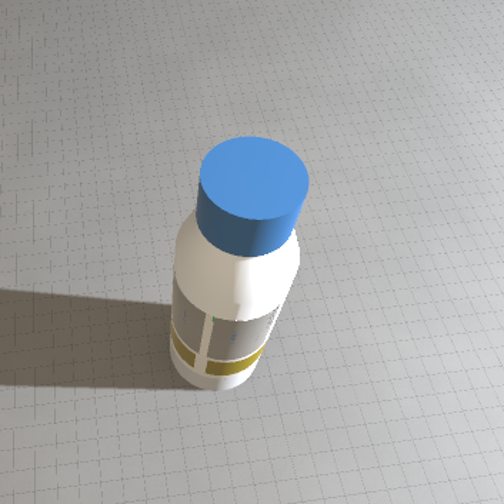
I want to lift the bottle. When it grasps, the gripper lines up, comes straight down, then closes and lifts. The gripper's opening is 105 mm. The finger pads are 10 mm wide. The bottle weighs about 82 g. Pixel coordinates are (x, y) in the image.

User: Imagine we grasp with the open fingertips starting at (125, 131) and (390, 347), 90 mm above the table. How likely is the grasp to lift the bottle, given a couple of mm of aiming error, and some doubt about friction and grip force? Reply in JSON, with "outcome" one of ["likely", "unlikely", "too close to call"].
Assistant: {"outcome": "likely"}
